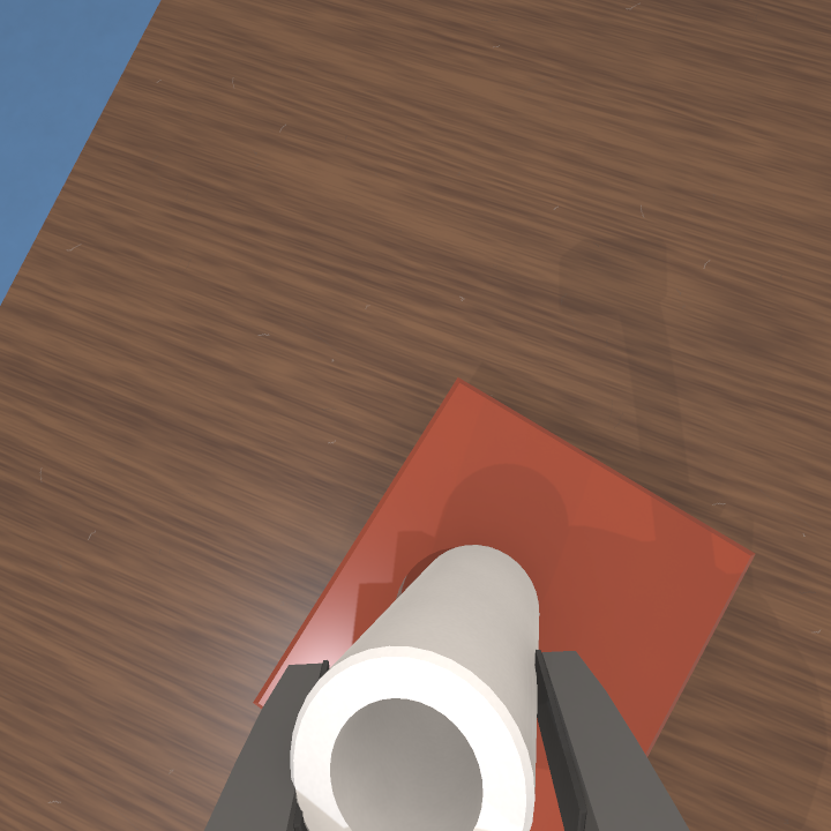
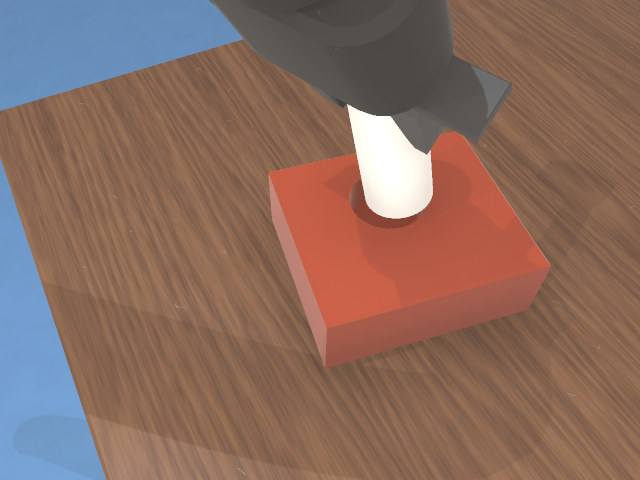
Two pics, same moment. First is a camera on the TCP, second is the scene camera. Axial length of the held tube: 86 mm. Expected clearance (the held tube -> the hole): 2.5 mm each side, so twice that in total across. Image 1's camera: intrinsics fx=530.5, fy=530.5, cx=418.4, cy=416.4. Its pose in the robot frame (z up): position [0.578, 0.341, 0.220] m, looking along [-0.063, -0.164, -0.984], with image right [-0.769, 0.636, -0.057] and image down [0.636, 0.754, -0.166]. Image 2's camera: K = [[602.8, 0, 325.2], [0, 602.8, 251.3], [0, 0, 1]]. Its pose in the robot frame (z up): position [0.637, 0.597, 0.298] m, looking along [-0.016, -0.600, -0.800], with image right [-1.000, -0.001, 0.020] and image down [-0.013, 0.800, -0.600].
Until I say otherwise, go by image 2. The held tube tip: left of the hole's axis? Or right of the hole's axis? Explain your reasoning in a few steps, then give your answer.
Tip at [398, 192], hole at [387, 199]
Gap along the axis ≈ 5.2 mm
Pushed straight in, it lands at [397, 199]
Its miss has a component of 10.3 px right
Scale that way ≈ 1.79 px/mm
Offset = 10.3 / 1.79 = 5.8 mm
=> Right
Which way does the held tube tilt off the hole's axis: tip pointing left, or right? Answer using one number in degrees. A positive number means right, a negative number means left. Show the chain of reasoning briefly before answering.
Tip at [398, 192]
50 mm back along its center line: [389, 123]
If it were straight, that would be at [410, 123]
The difference has a component of 20.8 px left
At about 2.05 px/mm, that's 20.8 / 2.05 = 10.1 mm
Its rear end leans asin(10.1 / 50) = 12° that way, so its tip points right
=> 12
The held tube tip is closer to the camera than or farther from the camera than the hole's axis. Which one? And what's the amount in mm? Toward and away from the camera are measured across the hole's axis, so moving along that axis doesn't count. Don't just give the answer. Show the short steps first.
Tip at [398, 192], hole at [387, 199]
Gap along the axis ≈ 5.2 mm
Pushed straight in, it lands at [397, 199]
Its miss has a component of 1.6 px farther from the camera
Scale that way ≈ 1.32 px/mm
Offset = 1.6 / 1.32 = 1.2 mm
=> Farther, 1.2 mm
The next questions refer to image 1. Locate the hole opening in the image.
[461, 616]
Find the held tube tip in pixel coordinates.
[476, 607]
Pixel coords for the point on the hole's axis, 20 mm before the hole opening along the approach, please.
[462, 631]
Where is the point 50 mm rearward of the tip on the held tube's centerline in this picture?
[447, 675]
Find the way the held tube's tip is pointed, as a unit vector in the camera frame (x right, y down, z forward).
[0.23, 0.06, 0.97]
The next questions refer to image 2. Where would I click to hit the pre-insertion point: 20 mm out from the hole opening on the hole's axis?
[390, 174]
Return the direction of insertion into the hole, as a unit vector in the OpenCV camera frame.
[-0.02, 0.60, 0.80]
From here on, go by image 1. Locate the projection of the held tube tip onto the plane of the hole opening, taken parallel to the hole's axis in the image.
[475, 604]
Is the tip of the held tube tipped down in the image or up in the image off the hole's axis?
Up
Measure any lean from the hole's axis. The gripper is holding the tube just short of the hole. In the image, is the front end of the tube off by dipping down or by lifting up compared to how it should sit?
up
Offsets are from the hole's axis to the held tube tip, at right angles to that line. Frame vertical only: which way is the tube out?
Toward the top
